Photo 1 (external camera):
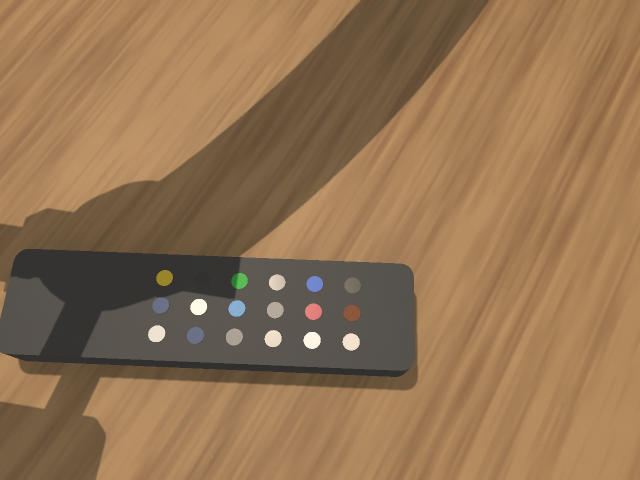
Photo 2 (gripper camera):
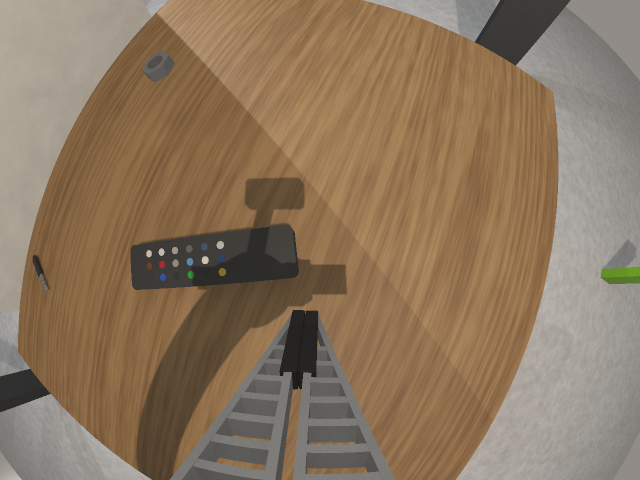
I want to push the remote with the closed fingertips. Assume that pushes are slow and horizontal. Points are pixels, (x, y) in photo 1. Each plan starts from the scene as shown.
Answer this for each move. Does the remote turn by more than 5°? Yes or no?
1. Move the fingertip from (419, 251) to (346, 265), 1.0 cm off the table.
No
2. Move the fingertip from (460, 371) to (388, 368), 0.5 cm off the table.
No
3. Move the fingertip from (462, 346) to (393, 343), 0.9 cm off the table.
No
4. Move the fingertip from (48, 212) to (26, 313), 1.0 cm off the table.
Yes
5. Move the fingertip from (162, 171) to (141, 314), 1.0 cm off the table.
Yes
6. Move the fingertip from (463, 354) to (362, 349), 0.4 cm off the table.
No
